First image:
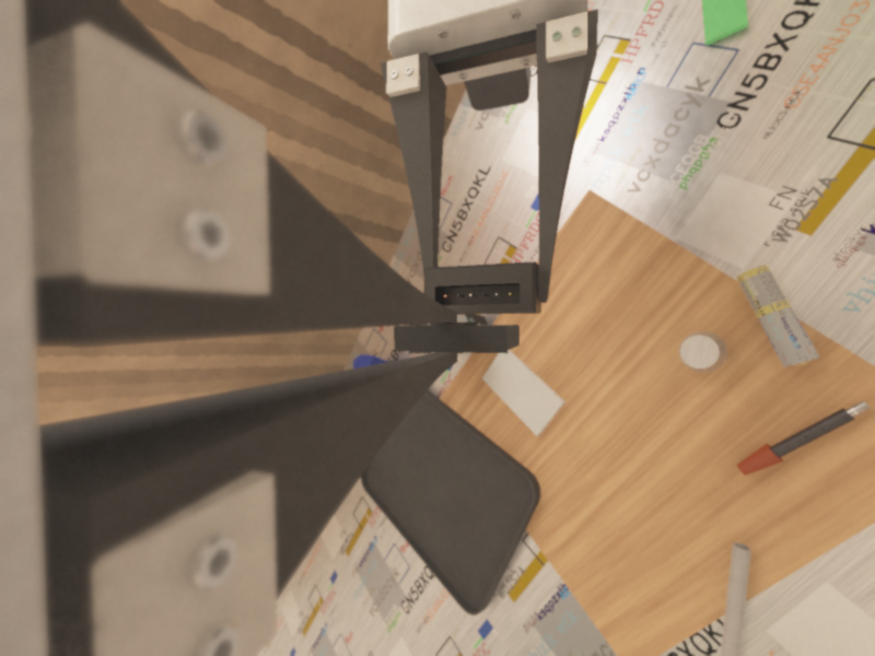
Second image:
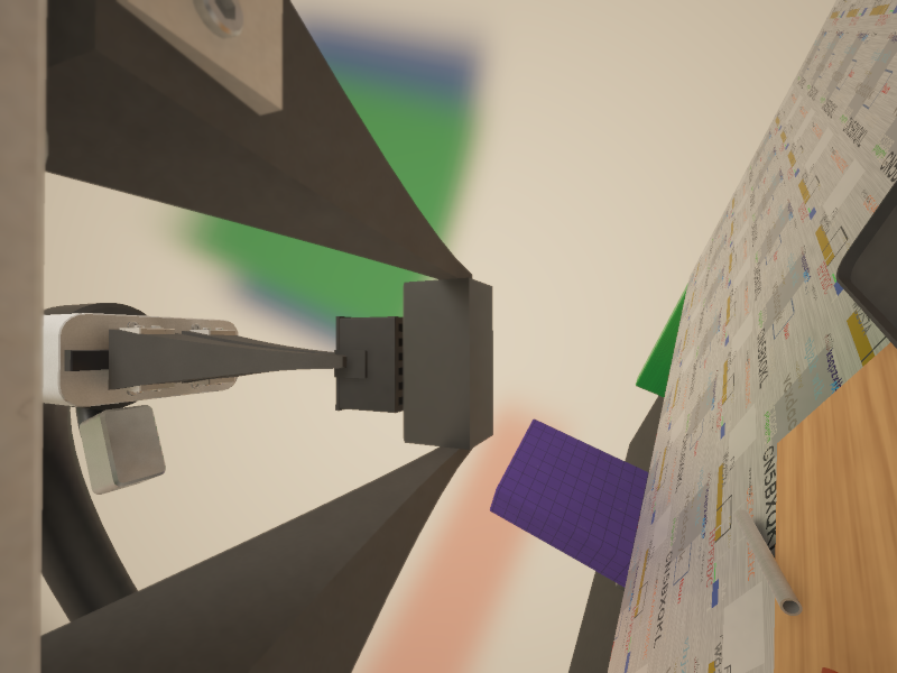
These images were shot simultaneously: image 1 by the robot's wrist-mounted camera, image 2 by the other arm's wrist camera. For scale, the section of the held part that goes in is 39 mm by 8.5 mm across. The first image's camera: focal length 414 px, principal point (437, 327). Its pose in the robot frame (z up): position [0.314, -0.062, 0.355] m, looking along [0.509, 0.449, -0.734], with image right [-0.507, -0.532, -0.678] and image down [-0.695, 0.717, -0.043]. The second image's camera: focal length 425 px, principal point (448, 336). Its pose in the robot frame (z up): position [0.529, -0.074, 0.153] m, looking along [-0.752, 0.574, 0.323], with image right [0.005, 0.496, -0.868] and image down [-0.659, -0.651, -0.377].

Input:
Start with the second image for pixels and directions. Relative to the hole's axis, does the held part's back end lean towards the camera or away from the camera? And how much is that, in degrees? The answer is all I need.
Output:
0 degrees
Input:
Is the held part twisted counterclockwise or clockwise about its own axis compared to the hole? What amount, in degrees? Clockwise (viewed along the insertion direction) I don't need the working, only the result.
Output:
0 degrees
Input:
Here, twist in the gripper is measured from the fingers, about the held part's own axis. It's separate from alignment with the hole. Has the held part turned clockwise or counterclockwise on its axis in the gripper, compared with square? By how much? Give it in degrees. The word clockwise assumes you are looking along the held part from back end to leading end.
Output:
0 degrees
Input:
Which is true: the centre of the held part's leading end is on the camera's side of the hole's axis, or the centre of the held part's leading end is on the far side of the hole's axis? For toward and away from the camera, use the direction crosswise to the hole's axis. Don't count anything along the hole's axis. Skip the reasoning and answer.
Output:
Far side
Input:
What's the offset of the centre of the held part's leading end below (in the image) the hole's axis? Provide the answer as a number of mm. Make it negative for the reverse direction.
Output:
1.9
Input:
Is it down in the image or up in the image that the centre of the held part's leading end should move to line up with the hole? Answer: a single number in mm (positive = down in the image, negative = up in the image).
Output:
-1.9
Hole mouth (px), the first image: (475, 294)
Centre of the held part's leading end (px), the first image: (471, 335)
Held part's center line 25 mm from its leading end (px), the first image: (452, 338)
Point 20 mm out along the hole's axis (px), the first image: (463, 292)
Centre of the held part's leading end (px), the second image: (400, 364)
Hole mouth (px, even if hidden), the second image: (420, 359)
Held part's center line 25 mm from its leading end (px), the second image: (351, 363)
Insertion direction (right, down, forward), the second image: [0.91, -0.01, -0.41]
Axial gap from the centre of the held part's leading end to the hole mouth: 18.6 mm
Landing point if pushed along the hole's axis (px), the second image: (441, 365)
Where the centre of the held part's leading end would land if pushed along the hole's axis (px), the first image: (482, 333)
